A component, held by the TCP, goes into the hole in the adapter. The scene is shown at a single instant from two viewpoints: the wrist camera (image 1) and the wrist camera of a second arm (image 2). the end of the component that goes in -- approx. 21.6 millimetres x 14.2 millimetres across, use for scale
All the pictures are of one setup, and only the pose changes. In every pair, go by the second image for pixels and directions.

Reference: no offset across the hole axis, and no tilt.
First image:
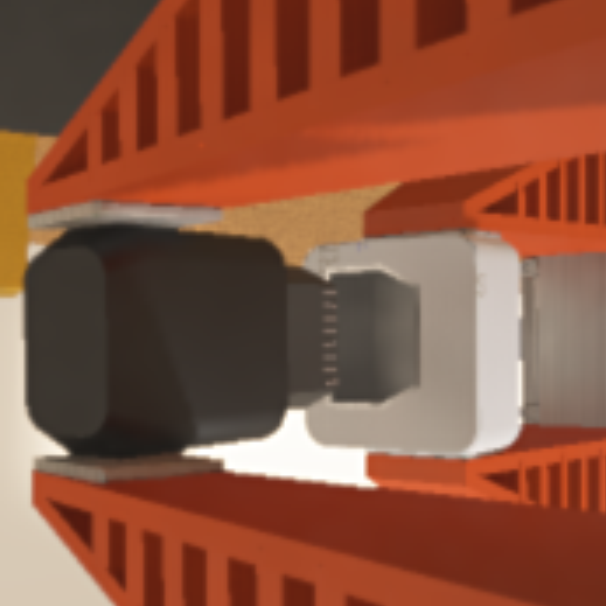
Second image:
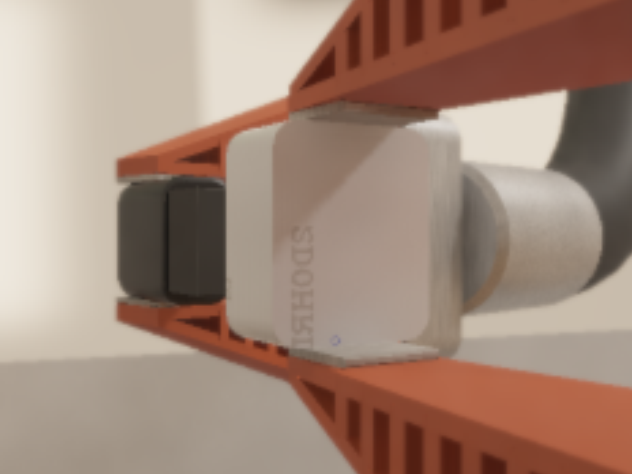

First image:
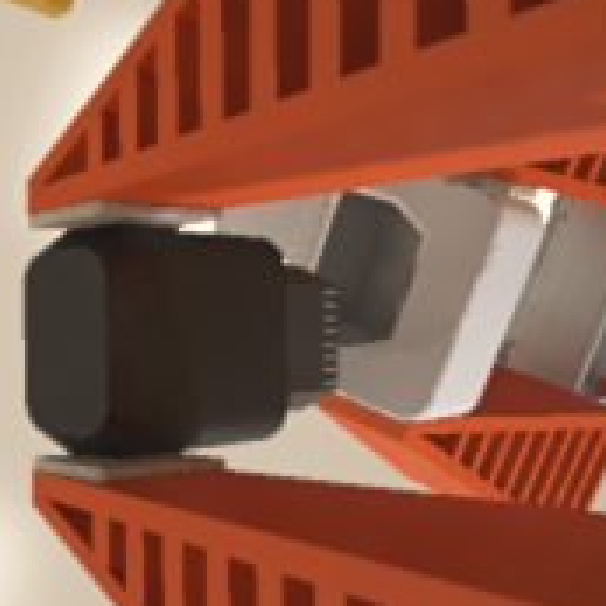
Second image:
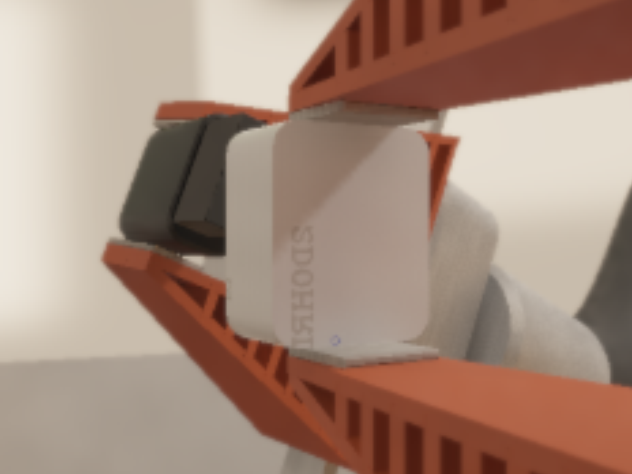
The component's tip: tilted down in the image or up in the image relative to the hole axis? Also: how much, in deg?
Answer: 0.0 degrees
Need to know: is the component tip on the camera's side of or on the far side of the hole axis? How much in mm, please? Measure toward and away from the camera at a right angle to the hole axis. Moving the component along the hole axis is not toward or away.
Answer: 0.9 mm to the camera's side
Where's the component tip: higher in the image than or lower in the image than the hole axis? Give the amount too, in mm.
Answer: 11.5 mm higher
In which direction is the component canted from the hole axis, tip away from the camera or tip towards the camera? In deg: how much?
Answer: 0.0 degrees
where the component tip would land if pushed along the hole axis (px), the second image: [283, 177]
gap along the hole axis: 10.1 mm

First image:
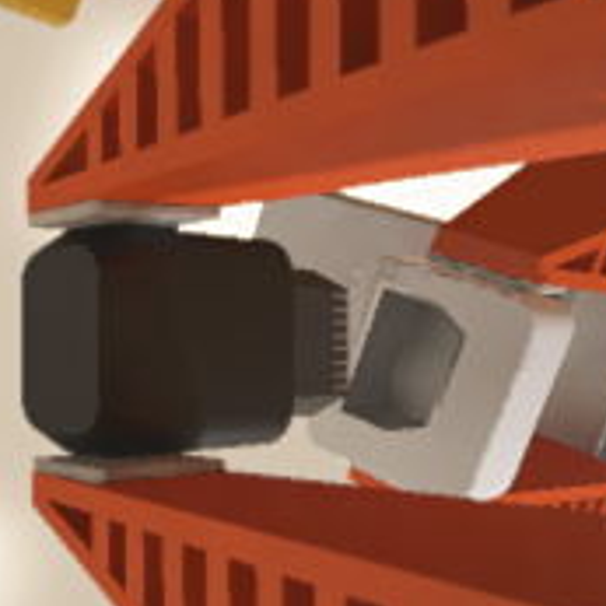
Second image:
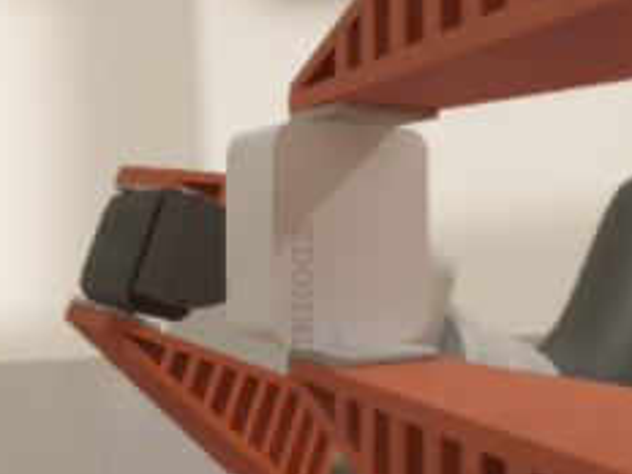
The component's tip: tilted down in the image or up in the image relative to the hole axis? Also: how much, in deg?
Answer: 0.0 degrees
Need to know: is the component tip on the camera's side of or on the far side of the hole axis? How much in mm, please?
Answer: 3.7 mm to the camera's side
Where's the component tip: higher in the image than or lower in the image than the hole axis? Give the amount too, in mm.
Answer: 3.0 mm lower
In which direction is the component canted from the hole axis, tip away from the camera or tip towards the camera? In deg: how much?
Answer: 3.2 degrees away
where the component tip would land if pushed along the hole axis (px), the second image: [272, 259]
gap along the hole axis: 25.4 mm

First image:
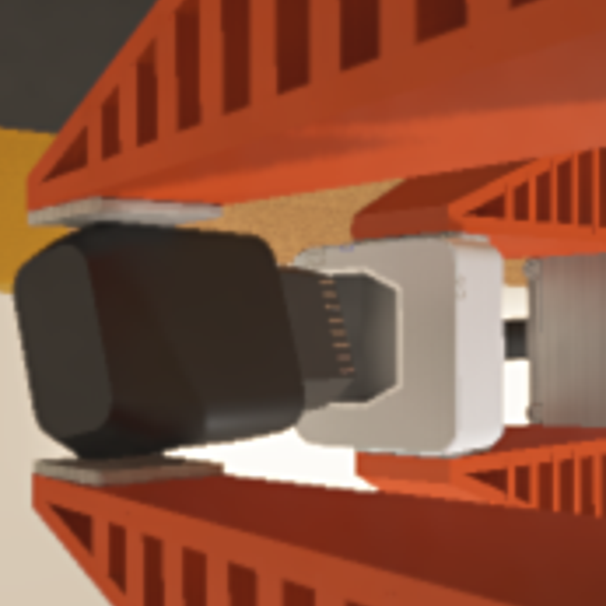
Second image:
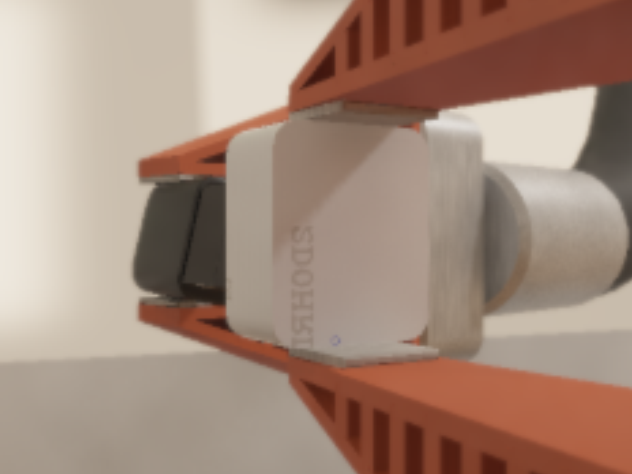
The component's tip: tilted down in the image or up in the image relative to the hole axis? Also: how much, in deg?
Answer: 0.0 degrees
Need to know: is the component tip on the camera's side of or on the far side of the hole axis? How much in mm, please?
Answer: 6.3 mm to the far side
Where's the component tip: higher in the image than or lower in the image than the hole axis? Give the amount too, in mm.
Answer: 0.0 mm
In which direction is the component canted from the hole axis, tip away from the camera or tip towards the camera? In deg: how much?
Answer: 0.0 degrees
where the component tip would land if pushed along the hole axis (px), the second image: [321, 243]
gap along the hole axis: 26.2 mm
